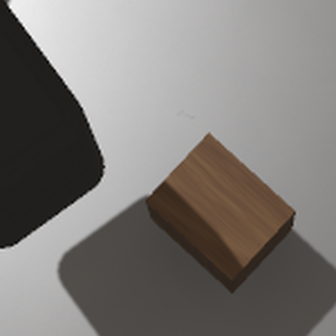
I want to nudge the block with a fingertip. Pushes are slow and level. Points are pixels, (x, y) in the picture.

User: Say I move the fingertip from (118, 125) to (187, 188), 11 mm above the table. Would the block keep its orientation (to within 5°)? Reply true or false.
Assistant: true
